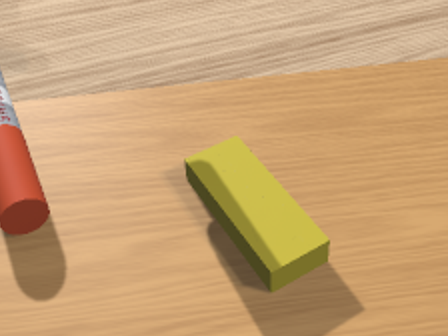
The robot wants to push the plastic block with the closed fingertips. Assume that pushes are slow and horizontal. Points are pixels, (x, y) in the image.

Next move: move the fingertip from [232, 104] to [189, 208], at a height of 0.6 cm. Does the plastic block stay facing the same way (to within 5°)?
No.
